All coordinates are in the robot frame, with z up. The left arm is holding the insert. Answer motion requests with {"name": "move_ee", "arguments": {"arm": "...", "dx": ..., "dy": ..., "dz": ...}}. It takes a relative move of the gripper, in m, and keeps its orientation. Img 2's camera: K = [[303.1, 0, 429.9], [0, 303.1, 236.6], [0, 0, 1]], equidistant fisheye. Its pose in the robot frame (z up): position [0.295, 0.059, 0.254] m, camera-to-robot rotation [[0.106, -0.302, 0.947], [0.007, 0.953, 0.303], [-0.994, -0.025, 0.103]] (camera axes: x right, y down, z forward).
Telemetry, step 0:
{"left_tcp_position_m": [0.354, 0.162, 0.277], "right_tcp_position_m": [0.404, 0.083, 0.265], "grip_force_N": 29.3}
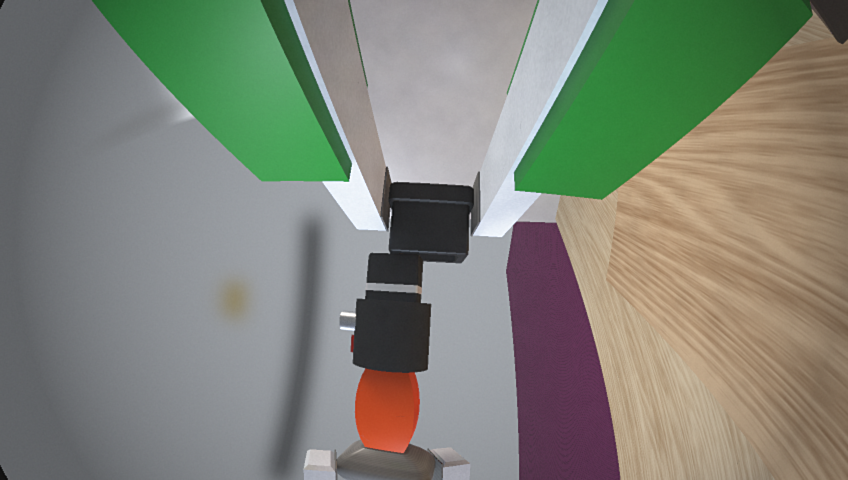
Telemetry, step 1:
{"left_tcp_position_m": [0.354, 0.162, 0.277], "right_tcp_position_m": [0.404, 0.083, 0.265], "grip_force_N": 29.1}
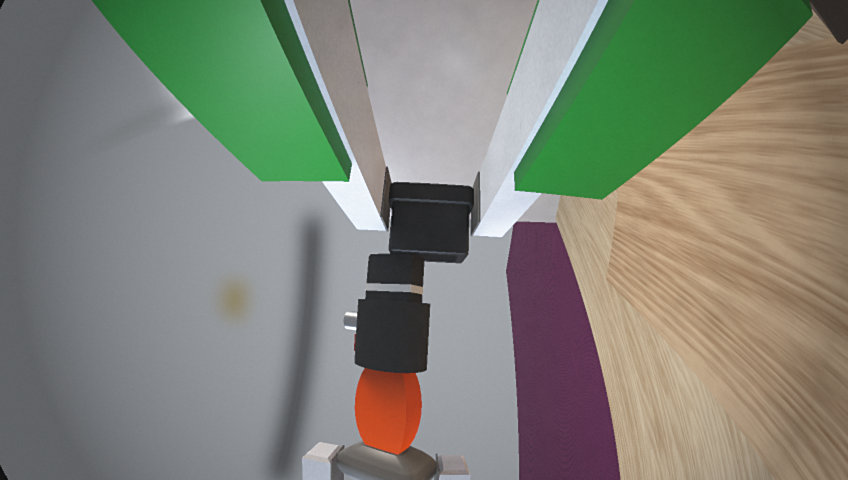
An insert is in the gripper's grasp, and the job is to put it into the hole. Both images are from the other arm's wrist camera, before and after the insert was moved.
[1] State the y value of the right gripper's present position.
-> 0.083 m

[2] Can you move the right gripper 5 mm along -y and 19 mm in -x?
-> {"name": "move_ee", "arguments": {"arm": "right", "dx": -0.019, "dy": -0.005, "dz": 0.000}}
